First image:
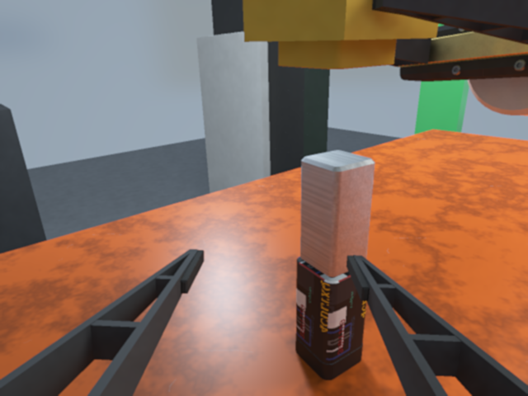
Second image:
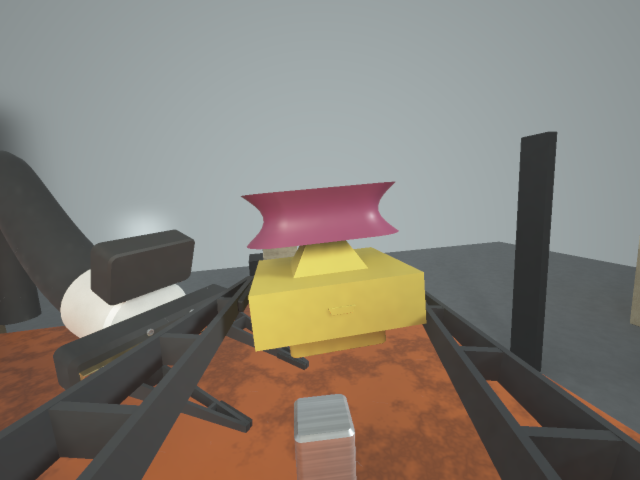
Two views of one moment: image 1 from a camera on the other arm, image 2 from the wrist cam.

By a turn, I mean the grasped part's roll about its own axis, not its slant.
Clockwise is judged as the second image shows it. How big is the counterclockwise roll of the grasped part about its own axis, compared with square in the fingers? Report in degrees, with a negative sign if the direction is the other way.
11
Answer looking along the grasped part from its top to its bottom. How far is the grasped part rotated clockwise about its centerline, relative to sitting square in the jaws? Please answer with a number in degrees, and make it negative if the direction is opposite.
-11
